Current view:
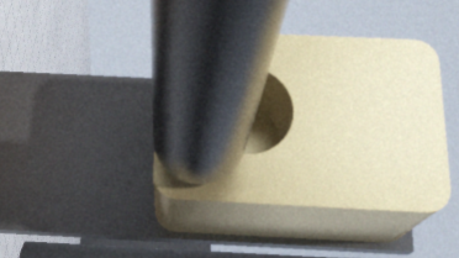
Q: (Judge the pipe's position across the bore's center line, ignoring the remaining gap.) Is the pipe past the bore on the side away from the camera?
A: No
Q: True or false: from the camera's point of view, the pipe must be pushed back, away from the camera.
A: True
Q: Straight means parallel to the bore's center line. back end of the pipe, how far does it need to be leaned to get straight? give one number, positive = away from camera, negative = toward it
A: -2.2°
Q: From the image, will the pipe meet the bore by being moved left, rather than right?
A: No
